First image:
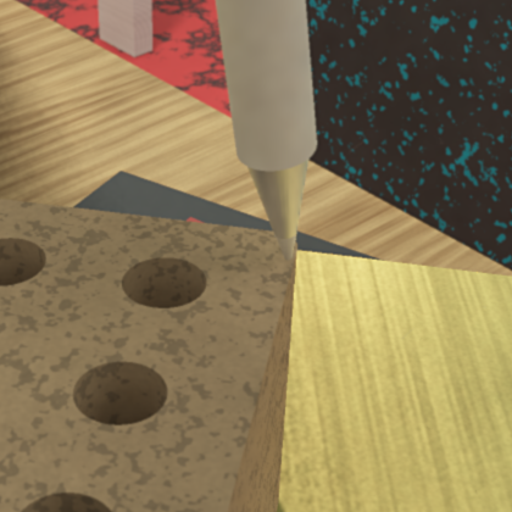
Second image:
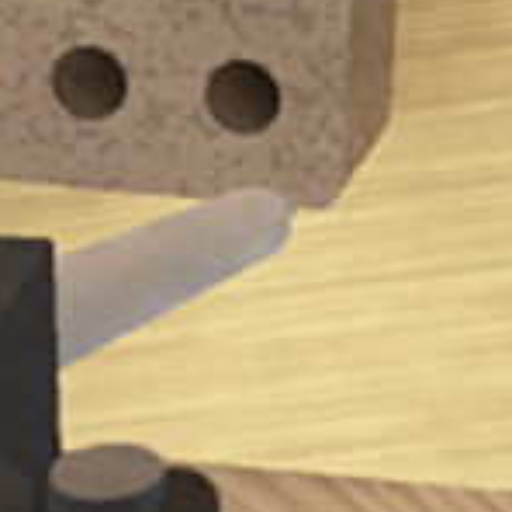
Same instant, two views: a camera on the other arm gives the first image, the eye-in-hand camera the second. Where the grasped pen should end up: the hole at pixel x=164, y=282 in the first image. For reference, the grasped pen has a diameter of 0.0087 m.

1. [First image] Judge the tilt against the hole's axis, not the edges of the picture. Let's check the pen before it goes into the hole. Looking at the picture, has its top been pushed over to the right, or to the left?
Left

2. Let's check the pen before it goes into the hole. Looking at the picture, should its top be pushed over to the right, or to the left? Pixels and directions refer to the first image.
Right

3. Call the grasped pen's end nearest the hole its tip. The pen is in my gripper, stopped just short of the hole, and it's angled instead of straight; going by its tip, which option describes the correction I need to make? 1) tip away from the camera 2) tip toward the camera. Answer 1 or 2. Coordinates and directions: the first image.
2

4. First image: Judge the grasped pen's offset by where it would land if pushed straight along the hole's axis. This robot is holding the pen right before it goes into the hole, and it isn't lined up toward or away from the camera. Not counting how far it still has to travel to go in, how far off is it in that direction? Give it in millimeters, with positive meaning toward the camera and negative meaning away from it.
-5.0 mm

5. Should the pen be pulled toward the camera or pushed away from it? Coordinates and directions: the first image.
pulled

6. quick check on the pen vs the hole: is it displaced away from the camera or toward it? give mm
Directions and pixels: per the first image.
away from the camera, 5.0 mm

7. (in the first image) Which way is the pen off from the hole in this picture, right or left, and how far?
Right, 14.3 mm

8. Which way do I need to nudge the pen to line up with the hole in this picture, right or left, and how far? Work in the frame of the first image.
Left, 14.3 mm

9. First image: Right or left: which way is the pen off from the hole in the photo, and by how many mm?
Right, 14.3 mm
